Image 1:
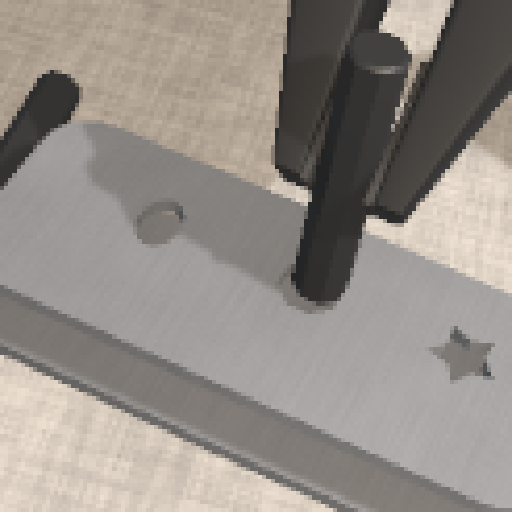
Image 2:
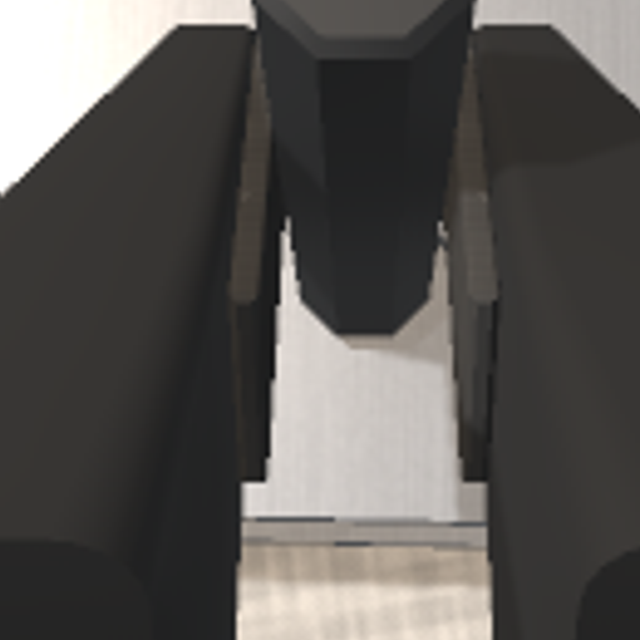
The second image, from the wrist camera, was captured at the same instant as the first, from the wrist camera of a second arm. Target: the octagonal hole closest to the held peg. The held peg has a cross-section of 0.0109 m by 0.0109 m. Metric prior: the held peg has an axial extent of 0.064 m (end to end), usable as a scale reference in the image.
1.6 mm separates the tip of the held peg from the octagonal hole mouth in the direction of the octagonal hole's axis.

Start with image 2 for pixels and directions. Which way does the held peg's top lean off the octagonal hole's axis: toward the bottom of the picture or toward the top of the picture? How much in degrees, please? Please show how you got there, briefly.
Lower end at (364, 277)
50 mm back along its center line: (364, 57)
If it were straight, that would be at (364, 57)
The difference has a component of 0.0 px toward the top of the picture
At about 16.6 px/mm, that's 0.0 / 16.6 = 0.0 mm
Its top leans asin(0.0 / 50) = 0° that way
Final answer: 0 degrees
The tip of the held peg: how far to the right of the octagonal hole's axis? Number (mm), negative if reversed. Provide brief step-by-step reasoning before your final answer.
Lower end at (364, 277), octagonal hole at (382, 278)
Gap along the axis ≈ 1.6 mm
Pushed straight in, it lands at (364, 281)
Its miss has a component of 18.1 px left
Scale that way ≈ 11.67 px/mm
Offset = 18.1 / 11.67 = 1.6 mm
Final answer: -1.6
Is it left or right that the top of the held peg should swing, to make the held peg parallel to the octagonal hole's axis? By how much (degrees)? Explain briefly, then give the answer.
Lower end at (364, 277)
50 mm back along its center line: (364, 57)
If it were straight, that would be at (364, 57)
The difference has a component of 0.0 px right
At about 17.83 px/mm, that's 0.0 / 17.83 = 0.0 mm
Its top leans asin(0.0 / 50) = 0° that way
Final answer: 0 degrees
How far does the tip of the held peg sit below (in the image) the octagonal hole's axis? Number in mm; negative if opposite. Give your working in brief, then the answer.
Lower end at (364, 277), octagonal hole at (382, 278)
Gap along the axis ≈ 1.6 mm
Pushed straight in, it lands at (364, 281)
Its miss has a component of 3.8 px toward the bottom of the picture
Scale that way ≈ 11.34 px/mm
Offset = 3.8 / 11.34 = 0.3 mm
Final answer: 0.3
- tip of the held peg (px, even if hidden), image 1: (318, 284)
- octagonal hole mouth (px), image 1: (309, 287)
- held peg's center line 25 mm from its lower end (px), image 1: (340, 202)
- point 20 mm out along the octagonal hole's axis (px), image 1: (326, 223)
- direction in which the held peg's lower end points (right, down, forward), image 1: [-0.09, 0.58, 0.81]
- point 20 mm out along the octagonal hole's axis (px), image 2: (385, 211)
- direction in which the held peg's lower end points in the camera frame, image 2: [0.00, 0.31, 0.95]
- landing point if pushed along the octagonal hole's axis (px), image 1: (317, 289)
